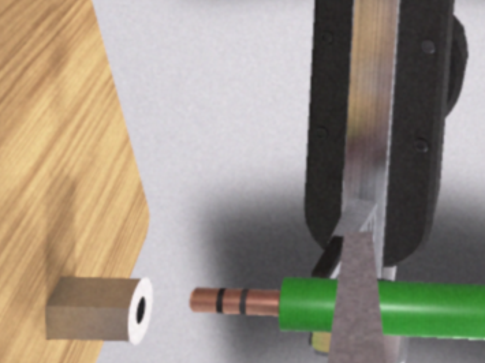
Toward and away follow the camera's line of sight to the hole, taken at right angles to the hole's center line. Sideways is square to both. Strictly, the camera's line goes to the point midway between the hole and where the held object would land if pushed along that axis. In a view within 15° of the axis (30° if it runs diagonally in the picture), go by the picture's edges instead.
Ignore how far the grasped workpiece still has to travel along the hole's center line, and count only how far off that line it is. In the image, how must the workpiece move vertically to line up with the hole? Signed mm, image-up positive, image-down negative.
-1.7 mm
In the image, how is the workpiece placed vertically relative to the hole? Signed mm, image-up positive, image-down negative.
+1.7 mm
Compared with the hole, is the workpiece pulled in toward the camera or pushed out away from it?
Pulled in
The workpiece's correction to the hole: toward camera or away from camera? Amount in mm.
Away from camera, 1.5 mm.
